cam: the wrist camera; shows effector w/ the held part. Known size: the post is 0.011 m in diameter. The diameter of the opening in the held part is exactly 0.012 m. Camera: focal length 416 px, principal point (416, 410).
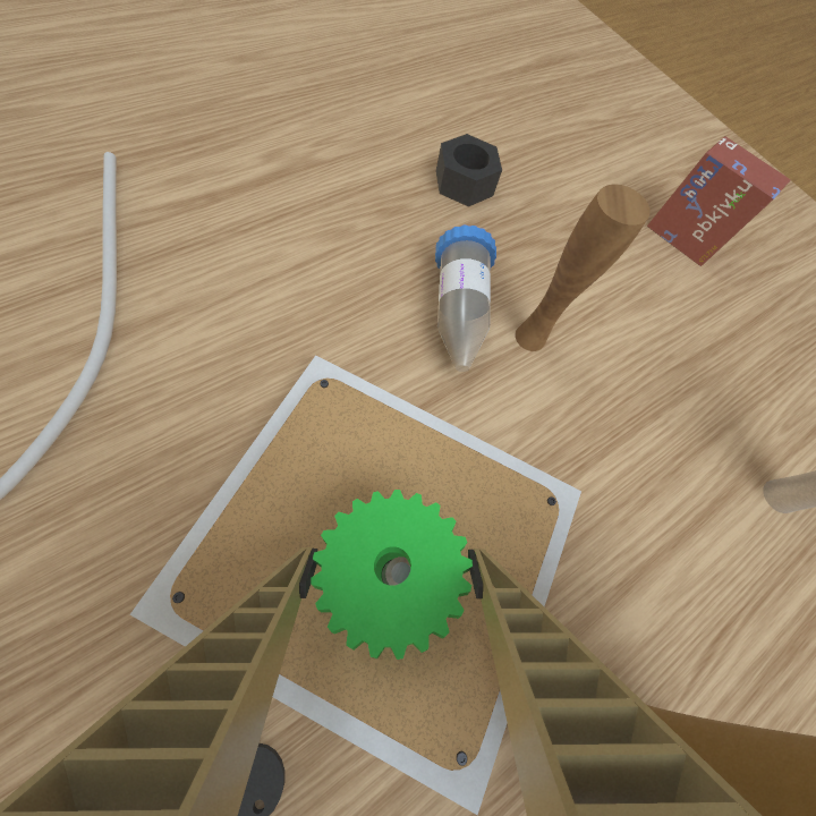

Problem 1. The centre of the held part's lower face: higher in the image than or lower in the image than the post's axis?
Higher

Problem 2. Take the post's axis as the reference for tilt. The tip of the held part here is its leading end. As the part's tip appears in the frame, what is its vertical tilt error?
Tip tilted down

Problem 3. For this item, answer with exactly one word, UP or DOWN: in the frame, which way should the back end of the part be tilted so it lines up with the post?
DOWN
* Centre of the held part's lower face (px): (392, 570)
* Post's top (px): (401, 573)
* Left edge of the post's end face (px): (391, 573)
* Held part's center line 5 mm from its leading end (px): (392, 567)
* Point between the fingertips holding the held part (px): (393, 554)
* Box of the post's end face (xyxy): [391, 562, 411, 584]
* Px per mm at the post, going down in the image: 3.1
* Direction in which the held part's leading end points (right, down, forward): [-0.04, 0.53, 0.84]

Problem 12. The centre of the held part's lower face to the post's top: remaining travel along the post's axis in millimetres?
Can't tell exactly from nearly end-on: about 0 to 11 mm. A look from the side would help.
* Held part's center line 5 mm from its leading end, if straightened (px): (394, 569)
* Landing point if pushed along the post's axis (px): (391, 570)
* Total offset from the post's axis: 4 mm
